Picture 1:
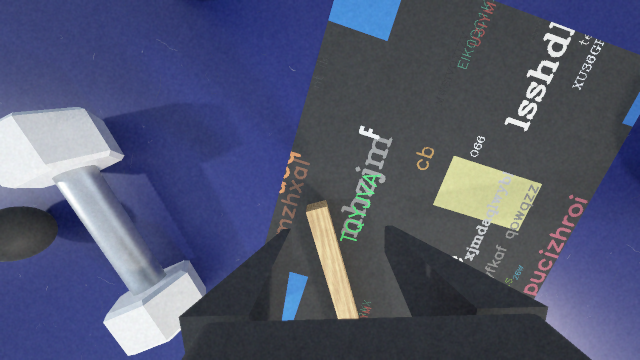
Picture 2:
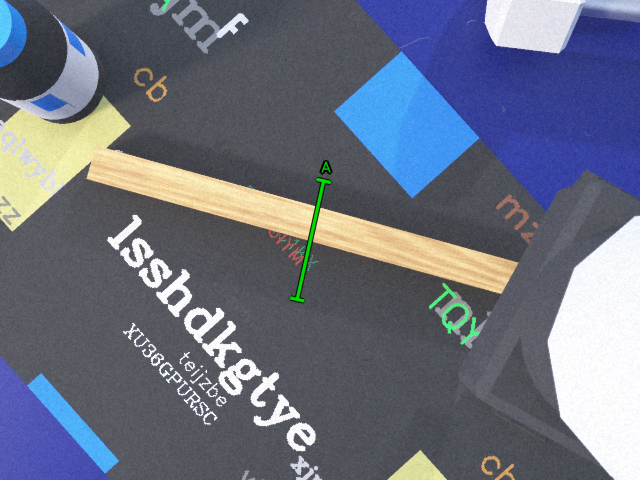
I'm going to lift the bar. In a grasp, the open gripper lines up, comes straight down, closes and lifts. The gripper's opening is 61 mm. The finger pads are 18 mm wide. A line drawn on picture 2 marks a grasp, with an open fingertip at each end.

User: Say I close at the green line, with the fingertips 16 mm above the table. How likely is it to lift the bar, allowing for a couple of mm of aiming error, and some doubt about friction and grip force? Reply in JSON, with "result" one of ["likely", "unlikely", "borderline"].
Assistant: {"result": "likely"}
